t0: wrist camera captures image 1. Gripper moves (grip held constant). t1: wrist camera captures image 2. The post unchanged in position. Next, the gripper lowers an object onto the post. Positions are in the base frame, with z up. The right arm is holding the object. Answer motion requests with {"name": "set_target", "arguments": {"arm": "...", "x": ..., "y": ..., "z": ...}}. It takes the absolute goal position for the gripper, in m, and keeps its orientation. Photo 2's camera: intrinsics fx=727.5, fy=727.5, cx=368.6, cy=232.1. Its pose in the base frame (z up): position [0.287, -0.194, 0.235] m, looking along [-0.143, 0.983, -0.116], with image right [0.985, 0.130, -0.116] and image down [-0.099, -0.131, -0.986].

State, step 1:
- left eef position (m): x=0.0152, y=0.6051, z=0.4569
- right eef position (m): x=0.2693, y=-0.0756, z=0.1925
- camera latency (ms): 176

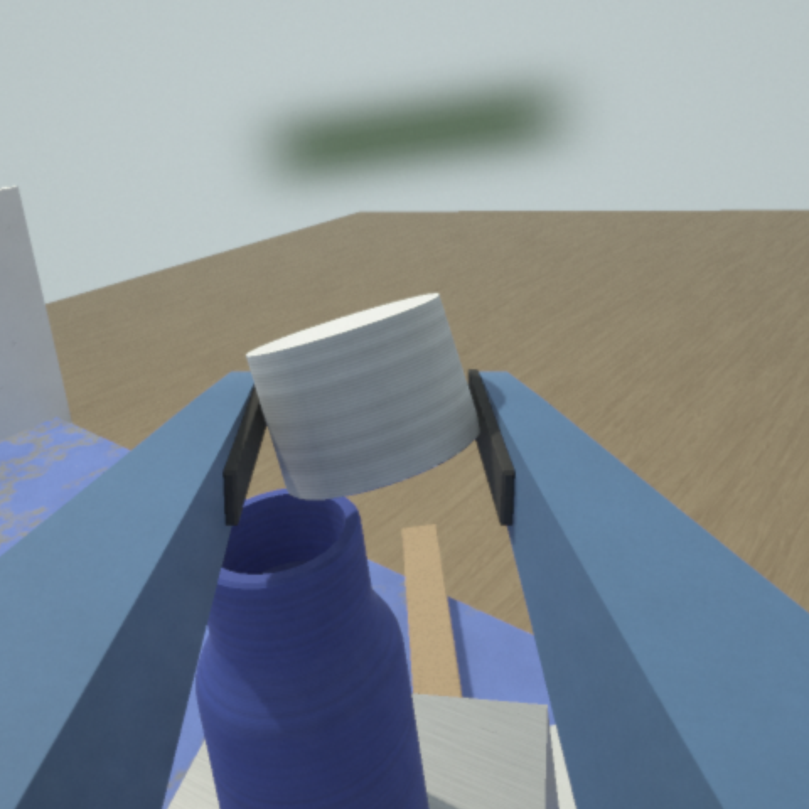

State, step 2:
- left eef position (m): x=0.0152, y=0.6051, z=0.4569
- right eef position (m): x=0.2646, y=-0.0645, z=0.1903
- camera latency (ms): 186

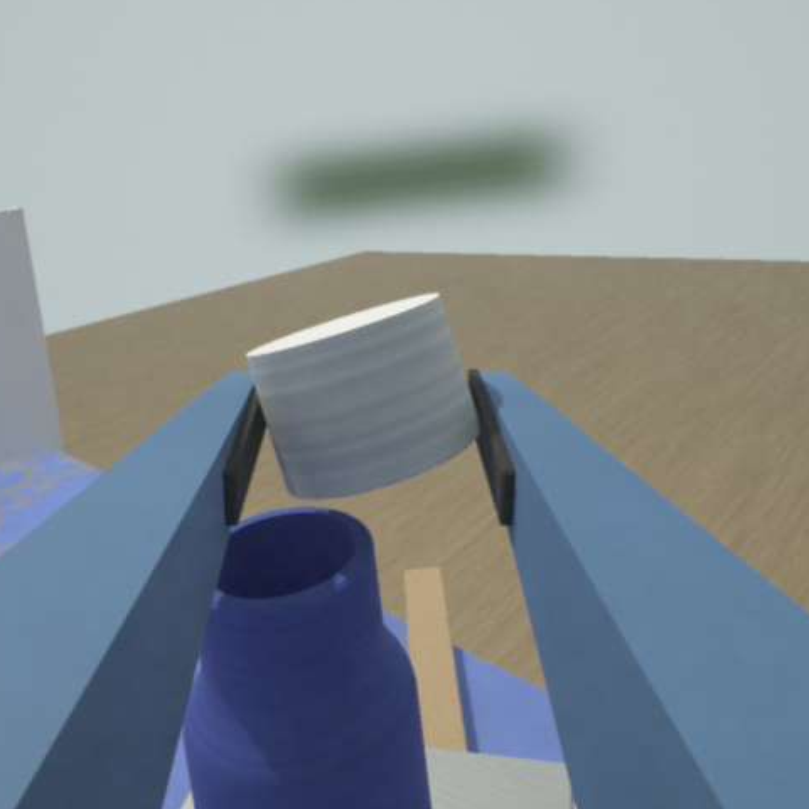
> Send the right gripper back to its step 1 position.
{"name": "set_target", "arguments": {"arm": "right", "x": 0.2693, "y": -0.0756, "z": 0.1925}}
